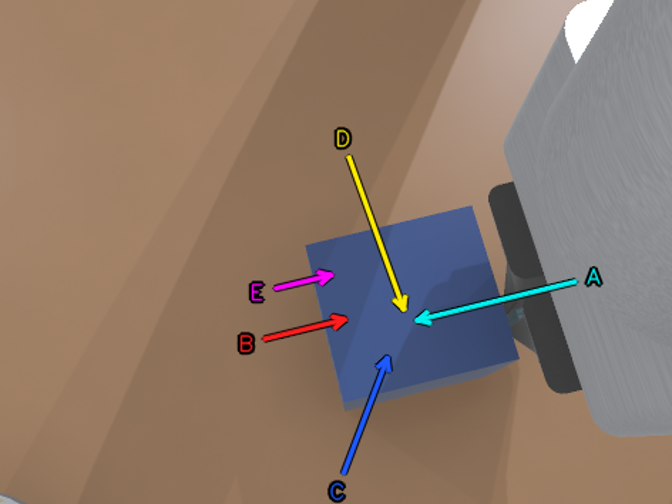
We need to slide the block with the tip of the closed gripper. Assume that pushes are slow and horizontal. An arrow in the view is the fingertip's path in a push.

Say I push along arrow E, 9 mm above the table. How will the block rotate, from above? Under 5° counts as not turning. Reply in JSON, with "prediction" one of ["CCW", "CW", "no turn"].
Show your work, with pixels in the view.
The push goes from (275, 288) to (331, 275).
In the view, it goes mostly right.
The center of mass is at (403, 316). Projected to the push's height, it's at (399, 325).
The push's line passes above the center of mass.
Pushing right, above the center of mass, turns it clockwise.
Answer: {"prediction": "CW"}
